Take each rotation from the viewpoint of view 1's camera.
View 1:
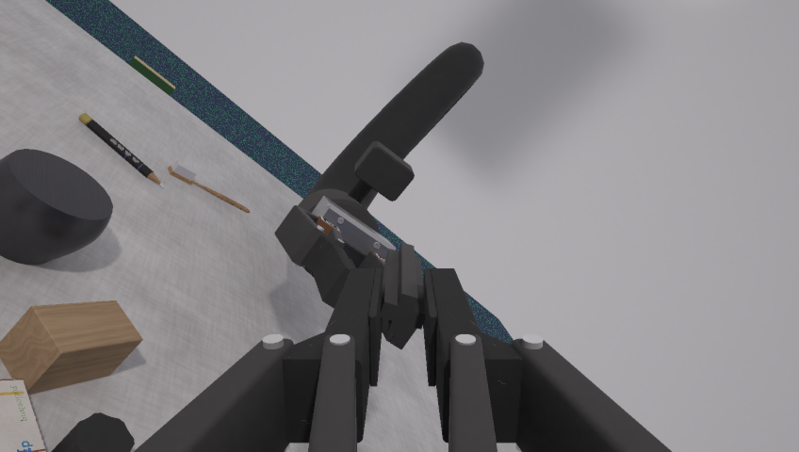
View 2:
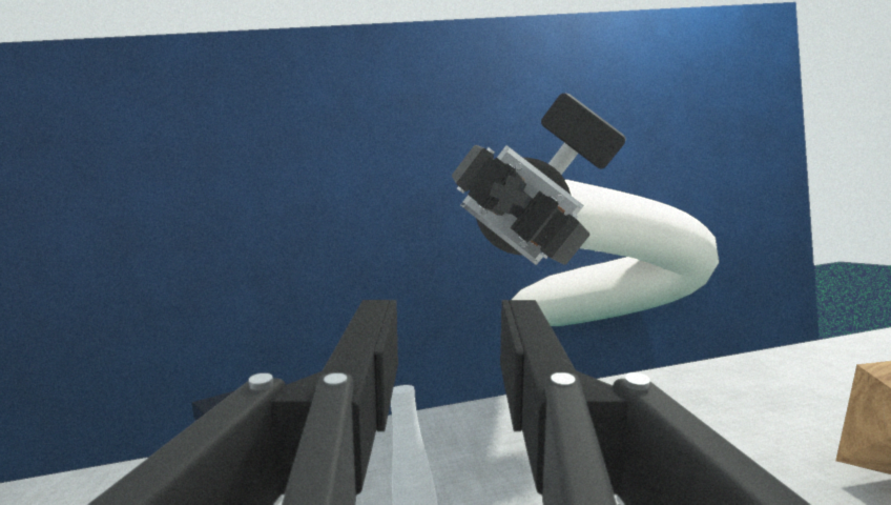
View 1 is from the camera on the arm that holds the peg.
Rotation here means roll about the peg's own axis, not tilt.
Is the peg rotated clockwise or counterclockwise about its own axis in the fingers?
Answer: Clockwise

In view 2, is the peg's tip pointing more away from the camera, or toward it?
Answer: Toward

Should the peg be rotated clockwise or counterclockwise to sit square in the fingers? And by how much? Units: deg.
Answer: Counterclockwise, 18°
